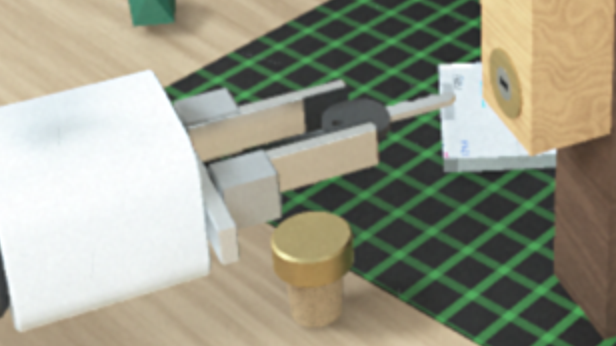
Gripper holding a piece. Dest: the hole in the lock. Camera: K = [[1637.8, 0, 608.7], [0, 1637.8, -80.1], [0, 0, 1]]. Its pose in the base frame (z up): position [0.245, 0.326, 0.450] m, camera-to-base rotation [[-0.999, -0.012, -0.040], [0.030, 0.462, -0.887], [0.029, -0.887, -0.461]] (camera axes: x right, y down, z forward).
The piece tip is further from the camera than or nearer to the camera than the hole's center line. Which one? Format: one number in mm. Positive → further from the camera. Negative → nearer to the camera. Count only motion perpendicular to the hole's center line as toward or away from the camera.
-0.2
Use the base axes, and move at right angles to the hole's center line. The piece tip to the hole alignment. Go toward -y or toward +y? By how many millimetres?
0.0 mm
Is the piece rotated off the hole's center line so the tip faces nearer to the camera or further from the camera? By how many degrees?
0 degrees
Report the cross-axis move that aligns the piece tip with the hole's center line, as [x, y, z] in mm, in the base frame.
[0.0, 0.0, -0.4]
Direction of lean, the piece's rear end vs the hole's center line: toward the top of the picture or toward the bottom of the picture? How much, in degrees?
0 degrees
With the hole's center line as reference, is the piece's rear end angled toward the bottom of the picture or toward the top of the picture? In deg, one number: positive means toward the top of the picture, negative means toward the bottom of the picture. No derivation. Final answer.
0
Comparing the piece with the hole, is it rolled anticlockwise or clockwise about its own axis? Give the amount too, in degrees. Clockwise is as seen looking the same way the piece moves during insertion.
Hard to tell from this view: somewhere between 26 degrees clockwise and 24 degrees anticlockwise. I'd look again from closer, or from another side.
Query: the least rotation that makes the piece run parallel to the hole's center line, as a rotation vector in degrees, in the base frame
[0, 0, 0]
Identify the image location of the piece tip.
(454, 96)
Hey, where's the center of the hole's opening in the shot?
(503, 83)
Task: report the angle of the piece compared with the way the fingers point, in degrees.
1
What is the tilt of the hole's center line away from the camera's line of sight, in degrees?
69
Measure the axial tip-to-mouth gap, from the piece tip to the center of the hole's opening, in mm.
19.6
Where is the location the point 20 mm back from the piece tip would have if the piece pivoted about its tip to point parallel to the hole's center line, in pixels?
(403, 109)
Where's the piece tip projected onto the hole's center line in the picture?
(454, 96)
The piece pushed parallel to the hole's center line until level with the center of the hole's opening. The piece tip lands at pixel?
(503, 83)
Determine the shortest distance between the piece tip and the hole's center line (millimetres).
0.4
